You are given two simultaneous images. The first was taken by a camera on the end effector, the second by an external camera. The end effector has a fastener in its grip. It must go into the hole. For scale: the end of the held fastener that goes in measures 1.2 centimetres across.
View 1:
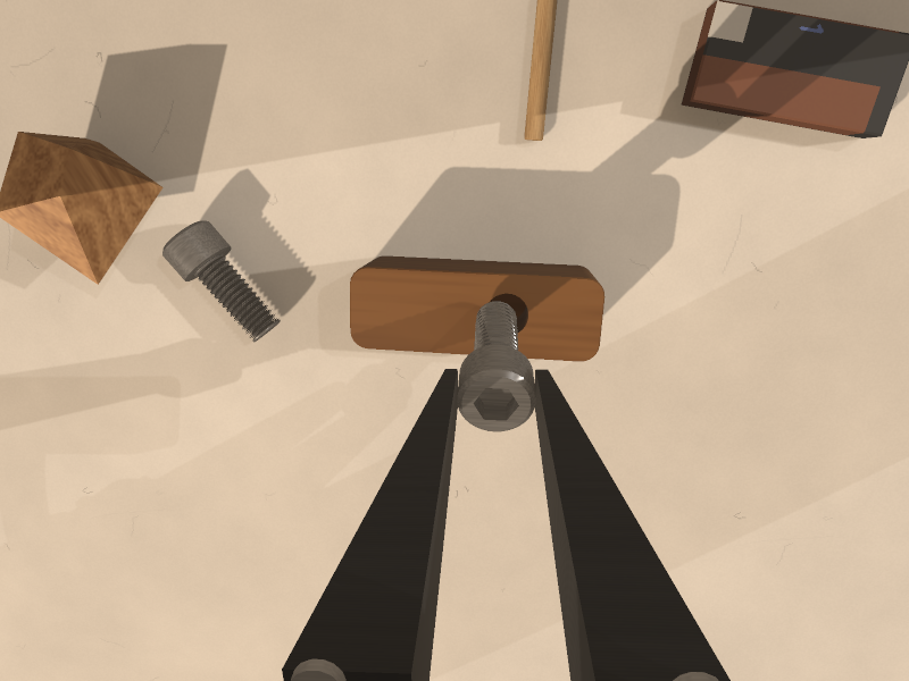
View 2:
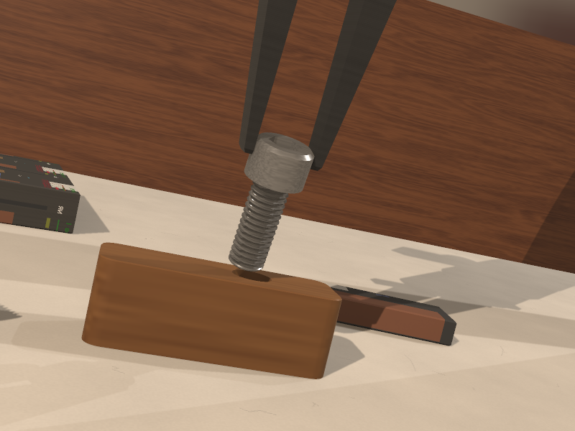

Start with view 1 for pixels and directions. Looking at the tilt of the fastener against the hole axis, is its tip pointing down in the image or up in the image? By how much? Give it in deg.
up, 17°
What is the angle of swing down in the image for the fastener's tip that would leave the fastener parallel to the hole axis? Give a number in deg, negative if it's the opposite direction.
17
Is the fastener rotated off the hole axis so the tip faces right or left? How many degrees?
left, 1°
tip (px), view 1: [496, 318]
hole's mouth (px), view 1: [506, 315]
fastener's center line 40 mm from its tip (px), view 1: [496, 401]
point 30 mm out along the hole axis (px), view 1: [505, 341]
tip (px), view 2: [245, 262]
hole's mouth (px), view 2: [251, 275]
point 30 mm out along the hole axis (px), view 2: [273, 183]
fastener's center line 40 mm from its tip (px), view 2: [284, 146]
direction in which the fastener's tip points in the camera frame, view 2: [-0.31, 0.88, 0.37]
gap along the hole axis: 3.9 mm
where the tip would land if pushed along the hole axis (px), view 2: [242, 274]
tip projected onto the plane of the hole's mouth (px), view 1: [496, 315]
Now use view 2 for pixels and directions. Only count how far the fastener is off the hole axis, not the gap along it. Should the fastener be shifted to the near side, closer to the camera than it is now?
No
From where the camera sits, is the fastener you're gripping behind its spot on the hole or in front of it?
In front
